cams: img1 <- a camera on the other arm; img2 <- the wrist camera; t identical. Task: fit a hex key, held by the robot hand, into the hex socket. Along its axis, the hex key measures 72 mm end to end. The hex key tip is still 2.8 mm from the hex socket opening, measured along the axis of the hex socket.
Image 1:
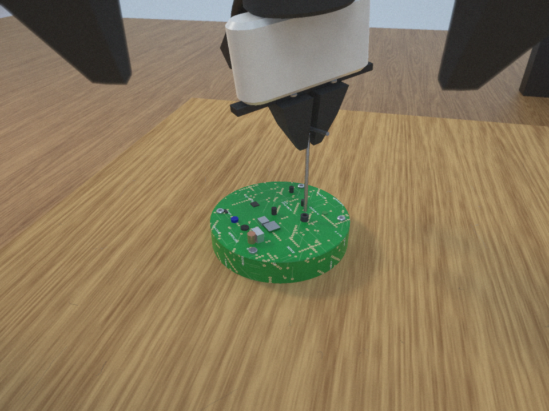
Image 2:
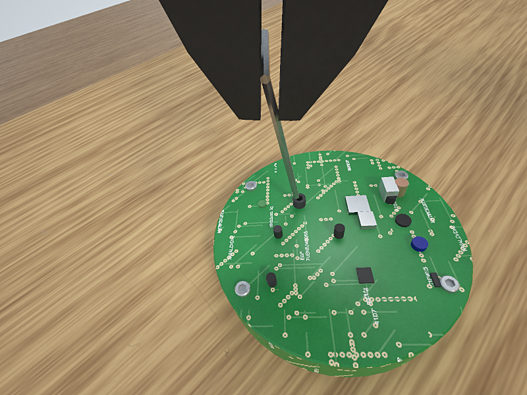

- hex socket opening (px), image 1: (304, 215)
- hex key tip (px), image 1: (305, 211)
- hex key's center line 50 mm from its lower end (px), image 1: (307, 153)
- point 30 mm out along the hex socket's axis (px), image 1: (305, 184)
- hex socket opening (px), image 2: (299, 197)
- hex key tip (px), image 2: (296, 196)
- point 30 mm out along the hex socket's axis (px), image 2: (297, 154)
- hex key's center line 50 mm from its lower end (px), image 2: (278, 126)
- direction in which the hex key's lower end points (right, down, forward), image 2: [0.24, 0.51, 0.82]
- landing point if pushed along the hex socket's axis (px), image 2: (296, 200)
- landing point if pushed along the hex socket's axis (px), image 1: (305, 213)
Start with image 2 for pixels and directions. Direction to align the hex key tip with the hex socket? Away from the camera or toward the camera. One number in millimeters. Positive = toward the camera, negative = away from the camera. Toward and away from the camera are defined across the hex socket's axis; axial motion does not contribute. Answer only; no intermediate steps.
-1.5
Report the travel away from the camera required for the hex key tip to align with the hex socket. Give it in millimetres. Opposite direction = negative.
1.5
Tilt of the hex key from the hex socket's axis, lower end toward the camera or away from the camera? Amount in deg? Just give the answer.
away, 10°
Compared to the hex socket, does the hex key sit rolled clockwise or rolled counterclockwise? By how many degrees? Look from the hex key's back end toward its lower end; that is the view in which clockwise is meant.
Hard to tell from this view: probably between 33° clockwise and 17° counterclockwise. A closer look or another angle would help.
